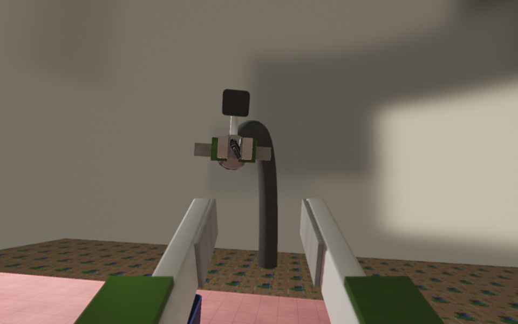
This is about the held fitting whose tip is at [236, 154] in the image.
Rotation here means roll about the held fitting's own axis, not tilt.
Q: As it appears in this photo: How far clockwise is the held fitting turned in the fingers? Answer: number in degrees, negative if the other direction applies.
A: -31
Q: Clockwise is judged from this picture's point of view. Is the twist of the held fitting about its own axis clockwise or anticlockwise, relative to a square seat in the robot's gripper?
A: anticlockwise
